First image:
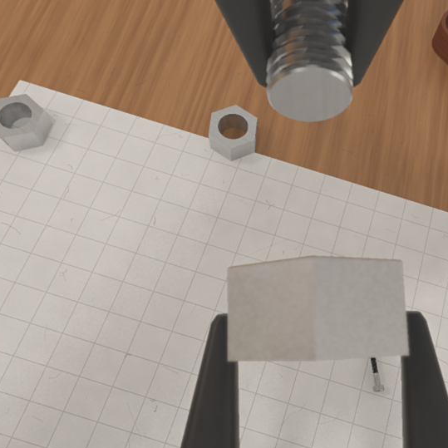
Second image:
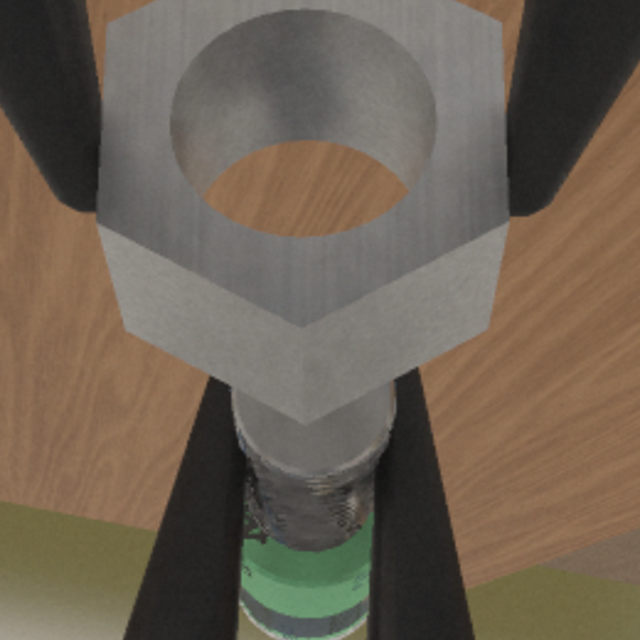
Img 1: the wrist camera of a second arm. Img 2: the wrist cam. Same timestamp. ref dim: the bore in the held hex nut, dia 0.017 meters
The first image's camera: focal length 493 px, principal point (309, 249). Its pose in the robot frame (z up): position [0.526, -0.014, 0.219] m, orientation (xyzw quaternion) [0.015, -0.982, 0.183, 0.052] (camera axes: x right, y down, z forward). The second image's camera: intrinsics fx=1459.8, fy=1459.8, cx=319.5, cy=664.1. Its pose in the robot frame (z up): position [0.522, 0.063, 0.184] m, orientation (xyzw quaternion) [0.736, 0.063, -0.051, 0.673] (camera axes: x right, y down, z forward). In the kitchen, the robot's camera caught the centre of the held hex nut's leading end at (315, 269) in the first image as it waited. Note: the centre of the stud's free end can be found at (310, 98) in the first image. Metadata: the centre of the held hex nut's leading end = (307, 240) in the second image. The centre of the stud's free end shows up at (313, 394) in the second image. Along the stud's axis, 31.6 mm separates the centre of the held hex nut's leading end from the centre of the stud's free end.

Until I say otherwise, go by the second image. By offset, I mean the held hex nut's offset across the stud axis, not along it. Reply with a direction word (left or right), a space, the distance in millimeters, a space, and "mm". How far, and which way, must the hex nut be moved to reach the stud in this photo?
right 0.8 mm

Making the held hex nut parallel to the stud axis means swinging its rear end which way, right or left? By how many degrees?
Right, 1°

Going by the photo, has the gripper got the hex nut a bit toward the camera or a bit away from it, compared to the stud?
A bit away from the camera, 1.8 mm.

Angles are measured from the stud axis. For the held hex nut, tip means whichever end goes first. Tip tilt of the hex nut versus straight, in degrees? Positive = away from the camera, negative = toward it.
-10°

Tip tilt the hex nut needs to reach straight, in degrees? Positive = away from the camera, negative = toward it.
+10°
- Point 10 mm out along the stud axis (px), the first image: (310, 146)
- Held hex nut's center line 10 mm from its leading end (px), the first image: (318, 332)
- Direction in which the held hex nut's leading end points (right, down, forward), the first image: [-0.03, -0.99, 0.17]
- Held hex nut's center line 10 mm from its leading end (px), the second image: (304, 155)
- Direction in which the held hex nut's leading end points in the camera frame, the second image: [0.01, 0.28, 0.96]
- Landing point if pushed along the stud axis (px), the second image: (305, 375)
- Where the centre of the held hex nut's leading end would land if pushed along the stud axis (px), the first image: (314, 104)

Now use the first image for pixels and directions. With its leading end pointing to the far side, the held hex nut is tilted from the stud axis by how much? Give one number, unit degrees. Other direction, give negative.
-10

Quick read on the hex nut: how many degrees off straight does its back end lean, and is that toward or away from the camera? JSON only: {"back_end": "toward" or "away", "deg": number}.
{"back_end": "away", "deg": 10}
